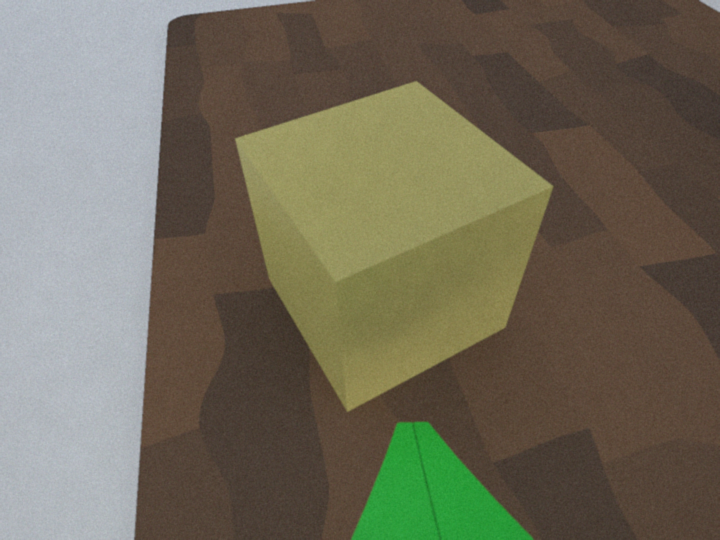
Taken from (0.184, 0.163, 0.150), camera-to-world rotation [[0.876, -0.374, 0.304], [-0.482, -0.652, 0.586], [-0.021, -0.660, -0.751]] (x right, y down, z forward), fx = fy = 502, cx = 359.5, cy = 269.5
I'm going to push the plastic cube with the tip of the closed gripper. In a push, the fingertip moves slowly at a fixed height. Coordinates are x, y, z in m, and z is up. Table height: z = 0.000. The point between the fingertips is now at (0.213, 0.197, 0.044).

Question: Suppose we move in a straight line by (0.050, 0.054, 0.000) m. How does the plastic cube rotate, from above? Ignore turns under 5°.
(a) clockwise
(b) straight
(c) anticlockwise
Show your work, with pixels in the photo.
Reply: The push goes from (412, 439) to (452, 213).
In the photo, it goes mostly up.
The center of mass is at (382, 241). Projected to the push's height, it's at (383, 214).
The push's line passes right of the center of mass.
Pushing up, right of the center of mass, turns it counterclockwise.
Answer: c

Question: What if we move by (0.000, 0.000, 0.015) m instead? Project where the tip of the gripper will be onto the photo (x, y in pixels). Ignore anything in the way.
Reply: (416, 408)

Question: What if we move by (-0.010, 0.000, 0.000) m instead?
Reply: (371, 461)

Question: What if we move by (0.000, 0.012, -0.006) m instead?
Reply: (382, 405)

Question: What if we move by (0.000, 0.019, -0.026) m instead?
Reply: (369, 418)

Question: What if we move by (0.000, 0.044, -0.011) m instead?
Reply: (326, 325)

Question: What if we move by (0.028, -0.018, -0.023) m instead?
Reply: (542, 485)
